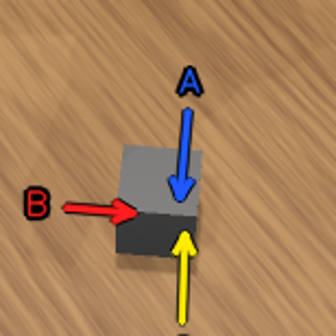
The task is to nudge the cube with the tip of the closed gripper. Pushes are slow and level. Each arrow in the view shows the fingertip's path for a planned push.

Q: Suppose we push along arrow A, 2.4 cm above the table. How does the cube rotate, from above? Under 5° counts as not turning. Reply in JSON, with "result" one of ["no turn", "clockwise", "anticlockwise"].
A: {"result": "clockwise"}
